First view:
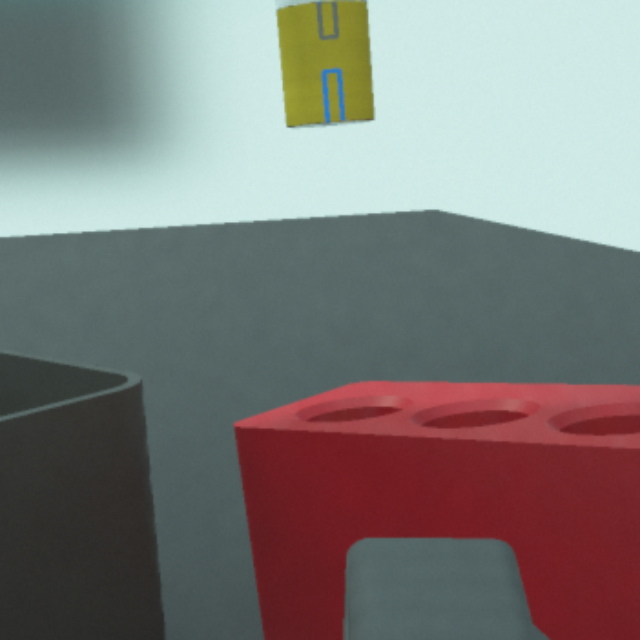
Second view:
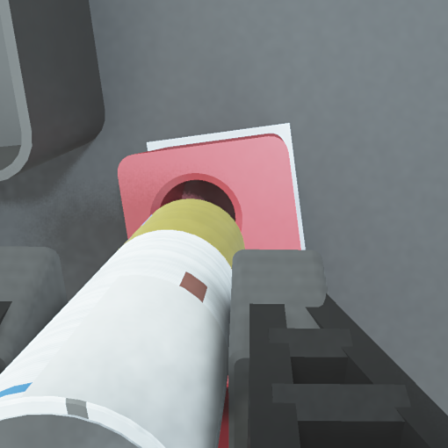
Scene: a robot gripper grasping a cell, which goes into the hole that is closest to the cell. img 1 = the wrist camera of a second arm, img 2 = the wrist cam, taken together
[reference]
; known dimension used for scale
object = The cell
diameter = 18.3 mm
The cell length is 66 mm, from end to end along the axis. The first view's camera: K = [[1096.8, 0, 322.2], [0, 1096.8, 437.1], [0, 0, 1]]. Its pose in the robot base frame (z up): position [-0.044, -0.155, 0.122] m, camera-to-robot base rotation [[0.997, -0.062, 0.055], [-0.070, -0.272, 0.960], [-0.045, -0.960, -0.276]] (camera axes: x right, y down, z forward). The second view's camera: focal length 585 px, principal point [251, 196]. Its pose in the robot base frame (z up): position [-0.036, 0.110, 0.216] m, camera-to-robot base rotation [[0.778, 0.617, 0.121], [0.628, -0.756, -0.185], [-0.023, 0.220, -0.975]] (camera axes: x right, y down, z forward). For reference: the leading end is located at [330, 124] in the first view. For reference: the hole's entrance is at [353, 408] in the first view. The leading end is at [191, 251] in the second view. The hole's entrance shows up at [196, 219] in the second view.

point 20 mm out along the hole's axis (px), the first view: [342, 313]
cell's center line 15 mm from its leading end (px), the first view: [324, 47]
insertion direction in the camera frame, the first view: [0.12, 0.97, 0.21]
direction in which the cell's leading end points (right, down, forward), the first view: [0.08, 0.97, 0.25]
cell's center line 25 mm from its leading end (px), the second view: [166, 303]
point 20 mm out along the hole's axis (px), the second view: [184, 233]
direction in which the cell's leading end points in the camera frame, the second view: [0.03, -0.18, 0.98]
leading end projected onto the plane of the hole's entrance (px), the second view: [221, 204]
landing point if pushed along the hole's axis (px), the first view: [362, 400]
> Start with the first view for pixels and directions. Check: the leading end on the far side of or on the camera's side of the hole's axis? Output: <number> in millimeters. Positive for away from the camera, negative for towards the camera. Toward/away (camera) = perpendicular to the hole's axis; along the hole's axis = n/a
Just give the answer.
7.7
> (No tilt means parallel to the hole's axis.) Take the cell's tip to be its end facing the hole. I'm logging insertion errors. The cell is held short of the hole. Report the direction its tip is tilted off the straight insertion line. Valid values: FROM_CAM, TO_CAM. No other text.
FROM_CAM
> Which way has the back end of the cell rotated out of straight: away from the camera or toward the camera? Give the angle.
Toward the camera, 2°
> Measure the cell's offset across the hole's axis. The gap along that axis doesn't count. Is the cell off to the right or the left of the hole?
It's off to the right.
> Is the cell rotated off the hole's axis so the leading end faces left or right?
left
